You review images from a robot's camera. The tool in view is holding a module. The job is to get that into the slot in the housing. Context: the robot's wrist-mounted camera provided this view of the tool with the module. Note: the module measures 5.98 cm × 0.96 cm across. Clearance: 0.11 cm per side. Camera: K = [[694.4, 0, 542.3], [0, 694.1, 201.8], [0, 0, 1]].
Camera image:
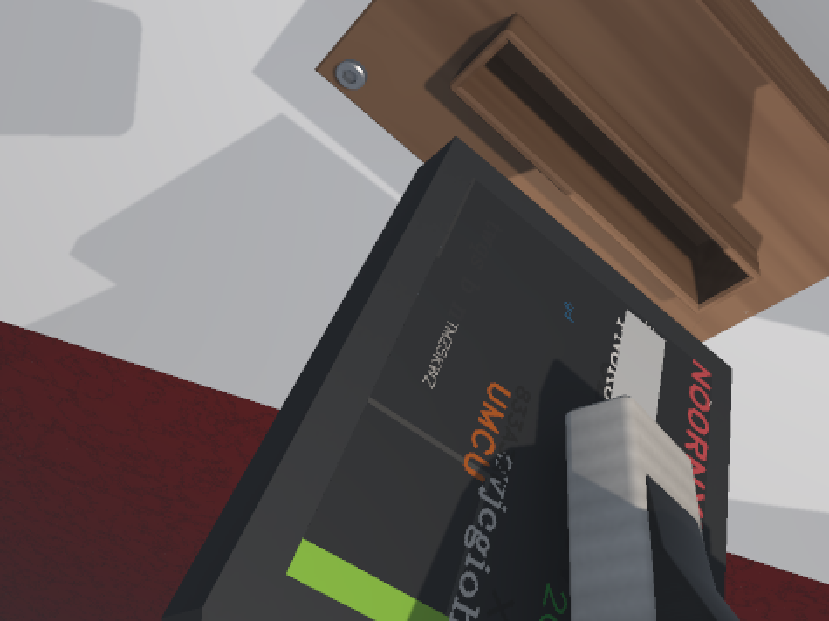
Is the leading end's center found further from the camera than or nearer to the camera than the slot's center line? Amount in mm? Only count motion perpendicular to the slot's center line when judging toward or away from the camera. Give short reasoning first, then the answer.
Leading end at (585, 272), slot at (612, 188)
Gap along the axis ≈ 20.1 mm
Pushed straight in, it lands at (598, 198)
Its miss has a component of 12.6 px further from the camera
Scale that way ≈ 4.64 px/mm
Offset = 12.6 / 4.64 = 2.7 mm
So: Further, 2.7 mm
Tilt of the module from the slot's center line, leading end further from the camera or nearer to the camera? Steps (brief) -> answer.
Leading end at (585, 272)
30 mm back along its center line: (542, 447)
If it were straight, that would be at (557, 433)
The difference has a component of 18.0 px further from the camera
At about 4.98 px/mm, that's 18.0 / 4.98 = 3.6 mm
Its rear end leans asin(3.6 / 30) = 7° that way, so its leading end points nearer to the camera
So: Nearer
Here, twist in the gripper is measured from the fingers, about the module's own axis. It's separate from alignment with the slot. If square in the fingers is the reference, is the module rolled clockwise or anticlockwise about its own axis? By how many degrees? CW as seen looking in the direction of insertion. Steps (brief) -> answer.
Across its leading end, its midline runs from (441, 152) to (706, 371)
Square in the fingers, that would run from (485, 127) to (662, 382)
So it's rolled about 17° anticlockwise
So: Anticlockwise, 17 degrees
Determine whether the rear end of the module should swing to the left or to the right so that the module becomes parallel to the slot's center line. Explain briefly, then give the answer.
Leading end at (585, 272)
30 mm back along its center line: (542, 447)
If it were straight, that would be at (557, 433)
The difference has a component of 13.0 px to the left
At about 8.18 px/mm, that's 13.0 / 8.18 = 1.6 mm
Its rear end leans asin(1.6 / 30) = 3° that way, so its leading end points to the right
So: Right
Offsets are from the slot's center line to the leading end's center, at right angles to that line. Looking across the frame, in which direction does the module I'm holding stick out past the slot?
To the left.
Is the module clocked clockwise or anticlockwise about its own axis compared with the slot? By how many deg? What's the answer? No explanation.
0 degrees
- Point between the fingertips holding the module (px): (542, 459)
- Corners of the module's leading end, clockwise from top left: (425, 166), (458, 138), (726, 364), (687, 378)
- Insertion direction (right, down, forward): [0.16, -0.57, 0.81]
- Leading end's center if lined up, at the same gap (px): (601, 261)
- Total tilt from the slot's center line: 8 degrees
